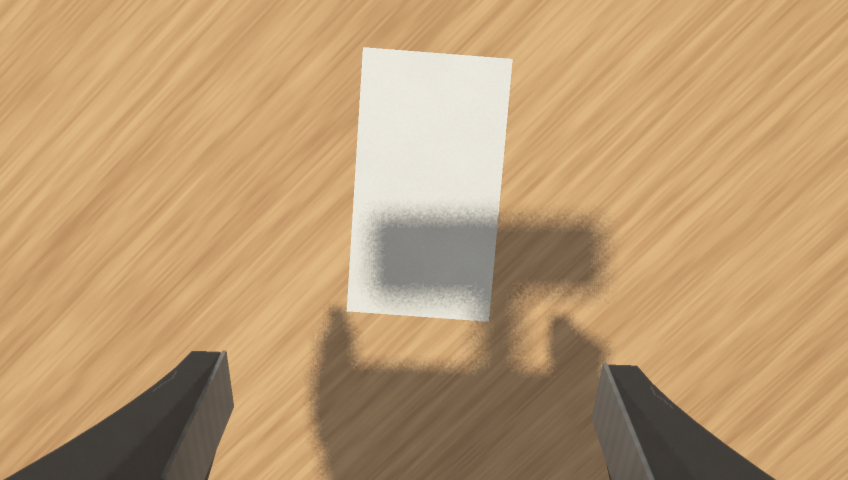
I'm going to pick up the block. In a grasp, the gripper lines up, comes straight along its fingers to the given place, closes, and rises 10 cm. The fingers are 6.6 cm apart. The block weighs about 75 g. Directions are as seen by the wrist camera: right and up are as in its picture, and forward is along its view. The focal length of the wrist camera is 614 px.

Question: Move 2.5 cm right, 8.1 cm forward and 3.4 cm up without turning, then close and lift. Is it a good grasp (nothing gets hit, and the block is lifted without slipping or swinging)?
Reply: No

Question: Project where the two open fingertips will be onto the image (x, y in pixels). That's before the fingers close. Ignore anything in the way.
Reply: (391, 210) and (602, 218)

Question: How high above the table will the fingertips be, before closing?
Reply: 1.5 cm

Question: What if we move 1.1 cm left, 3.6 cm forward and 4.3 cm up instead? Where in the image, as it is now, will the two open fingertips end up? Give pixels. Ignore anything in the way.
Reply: (231, 165) and (507, 174)

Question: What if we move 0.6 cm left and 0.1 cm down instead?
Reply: (194, 384) and (561, 396)

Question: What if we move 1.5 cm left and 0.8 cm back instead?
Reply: (127, 389) and (520, 401)

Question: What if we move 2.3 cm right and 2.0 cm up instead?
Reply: (356, 270) and (721, 282)

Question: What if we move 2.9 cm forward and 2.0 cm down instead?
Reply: (270, 438) and (561, 447)

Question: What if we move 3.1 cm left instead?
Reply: (59, 379) and (426, 390)
